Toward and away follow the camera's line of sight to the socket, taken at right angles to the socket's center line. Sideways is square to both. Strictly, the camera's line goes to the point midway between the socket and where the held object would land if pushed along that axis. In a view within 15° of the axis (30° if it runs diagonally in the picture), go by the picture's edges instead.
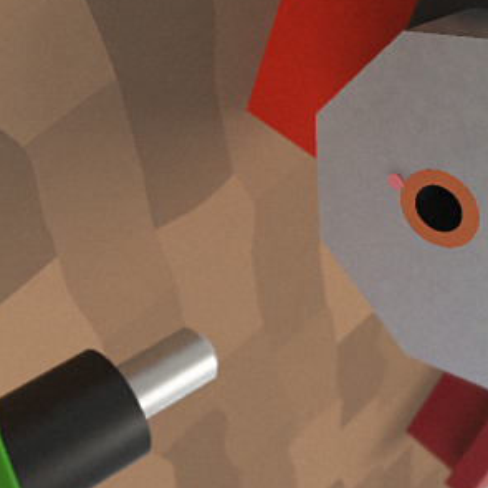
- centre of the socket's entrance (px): (438, 208)
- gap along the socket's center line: 39 mm
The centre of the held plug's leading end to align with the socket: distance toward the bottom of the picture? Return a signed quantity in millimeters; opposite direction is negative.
-2
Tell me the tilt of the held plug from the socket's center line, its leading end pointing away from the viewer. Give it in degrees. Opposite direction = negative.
-10
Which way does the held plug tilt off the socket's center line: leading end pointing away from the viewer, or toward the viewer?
toward
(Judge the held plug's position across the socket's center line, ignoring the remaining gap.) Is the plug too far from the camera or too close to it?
Too far from the camera, by 2 mm.
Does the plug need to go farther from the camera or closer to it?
Closer to the camera, by 2 mm.
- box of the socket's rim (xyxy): [415, 184, 462, 232]
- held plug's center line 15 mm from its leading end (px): (80, 421)
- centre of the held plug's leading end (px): (203, 349)
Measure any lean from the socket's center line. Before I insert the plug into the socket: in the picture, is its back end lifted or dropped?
Dropped
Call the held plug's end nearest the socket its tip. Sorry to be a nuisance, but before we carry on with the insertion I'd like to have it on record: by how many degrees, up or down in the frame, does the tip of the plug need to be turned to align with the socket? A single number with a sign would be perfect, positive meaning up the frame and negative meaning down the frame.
-3°
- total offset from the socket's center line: 2 mm
